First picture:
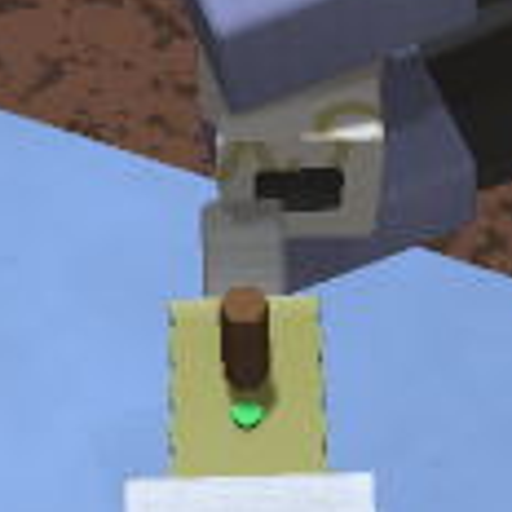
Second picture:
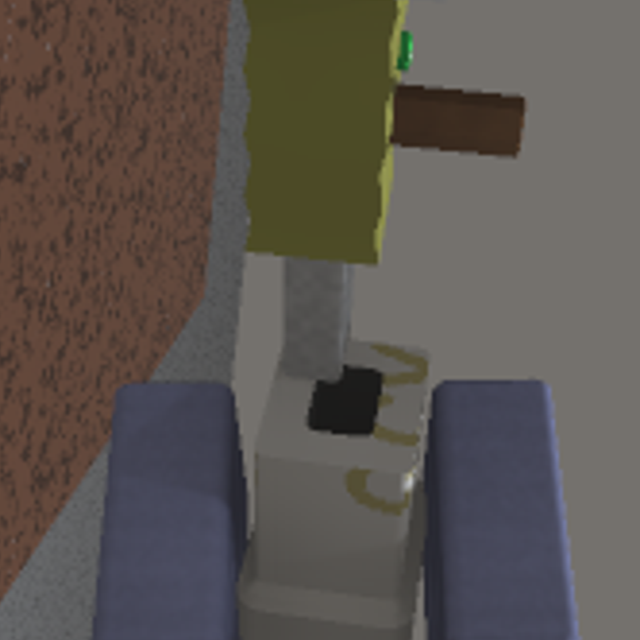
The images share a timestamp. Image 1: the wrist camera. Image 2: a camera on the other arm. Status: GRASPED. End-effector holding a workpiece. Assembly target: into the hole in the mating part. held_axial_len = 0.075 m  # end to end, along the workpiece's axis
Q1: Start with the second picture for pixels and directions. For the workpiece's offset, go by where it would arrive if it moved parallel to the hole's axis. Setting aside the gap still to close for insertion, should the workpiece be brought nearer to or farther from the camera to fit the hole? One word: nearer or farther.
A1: nearer
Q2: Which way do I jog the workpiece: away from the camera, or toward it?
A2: toward
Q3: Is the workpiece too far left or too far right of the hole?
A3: left
